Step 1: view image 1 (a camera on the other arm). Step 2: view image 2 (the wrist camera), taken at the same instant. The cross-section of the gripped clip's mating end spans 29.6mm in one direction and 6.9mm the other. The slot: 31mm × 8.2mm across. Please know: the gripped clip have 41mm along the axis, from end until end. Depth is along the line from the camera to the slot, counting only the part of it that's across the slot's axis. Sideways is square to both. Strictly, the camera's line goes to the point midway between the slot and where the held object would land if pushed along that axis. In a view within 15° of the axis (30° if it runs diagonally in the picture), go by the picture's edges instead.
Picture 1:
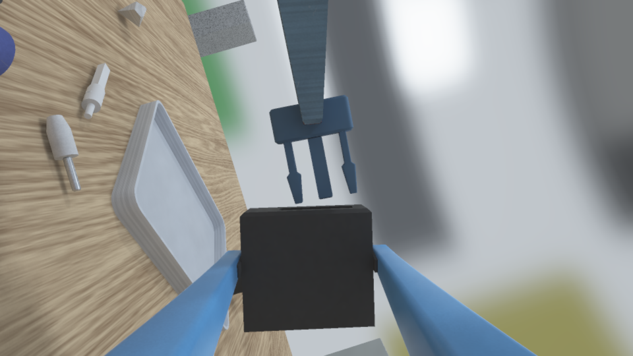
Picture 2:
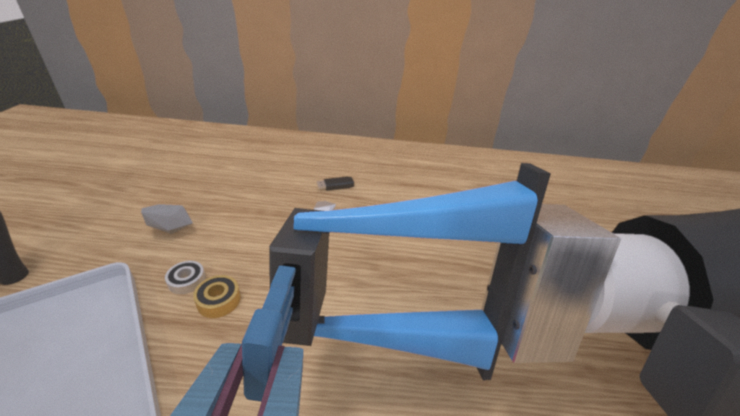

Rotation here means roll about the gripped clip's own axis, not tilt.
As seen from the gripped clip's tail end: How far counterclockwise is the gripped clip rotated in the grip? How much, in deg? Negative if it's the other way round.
-4

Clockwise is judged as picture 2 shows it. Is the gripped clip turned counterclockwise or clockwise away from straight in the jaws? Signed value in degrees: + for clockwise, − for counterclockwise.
4

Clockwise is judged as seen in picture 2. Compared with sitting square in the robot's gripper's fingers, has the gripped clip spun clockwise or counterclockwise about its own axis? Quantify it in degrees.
clockwise, 4°
